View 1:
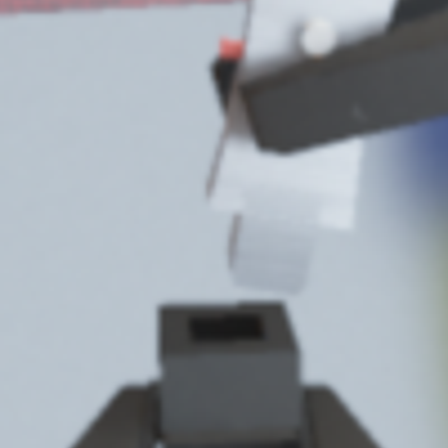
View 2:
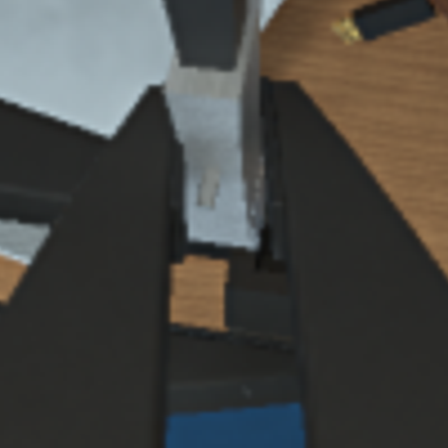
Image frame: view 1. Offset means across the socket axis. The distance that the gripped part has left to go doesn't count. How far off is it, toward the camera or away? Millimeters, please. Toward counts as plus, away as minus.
+6.8 mm
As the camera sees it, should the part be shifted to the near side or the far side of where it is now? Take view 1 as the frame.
the far side
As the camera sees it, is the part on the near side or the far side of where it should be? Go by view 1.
the near side
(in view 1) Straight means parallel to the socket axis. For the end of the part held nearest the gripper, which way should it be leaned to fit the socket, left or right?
left
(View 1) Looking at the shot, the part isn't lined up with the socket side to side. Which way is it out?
Right
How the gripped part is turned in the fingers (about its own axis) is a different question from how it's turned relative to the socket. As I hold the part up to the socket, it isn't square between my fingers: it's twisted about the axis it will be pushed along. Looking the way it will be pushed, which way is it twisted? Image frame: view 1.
Clockwise
